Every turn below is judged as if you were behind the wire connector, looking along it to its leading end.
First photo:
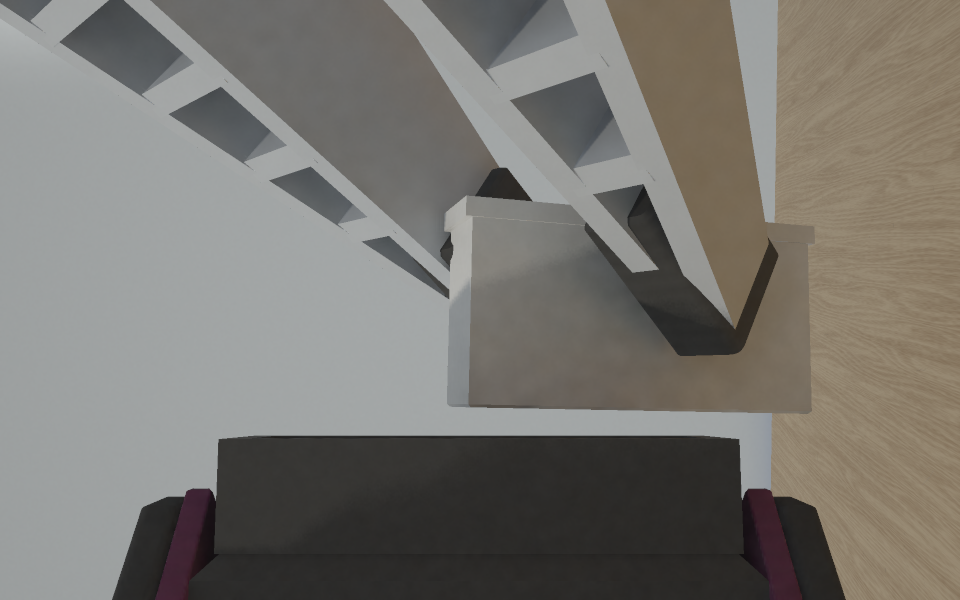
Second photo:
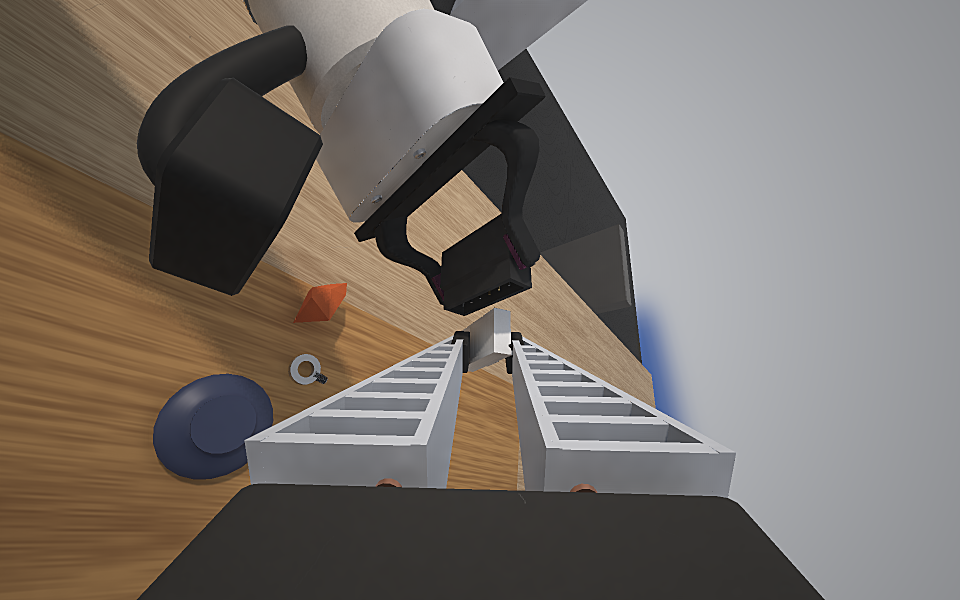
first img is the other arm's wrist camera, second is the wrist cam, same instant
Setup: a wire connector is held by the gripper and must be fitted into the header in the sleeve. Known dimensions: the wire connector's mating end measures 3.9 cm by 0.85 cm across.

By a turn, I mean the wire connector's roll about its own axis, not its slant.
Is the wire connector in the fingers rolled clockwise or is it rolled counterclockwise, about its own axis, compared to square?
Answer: clockwise
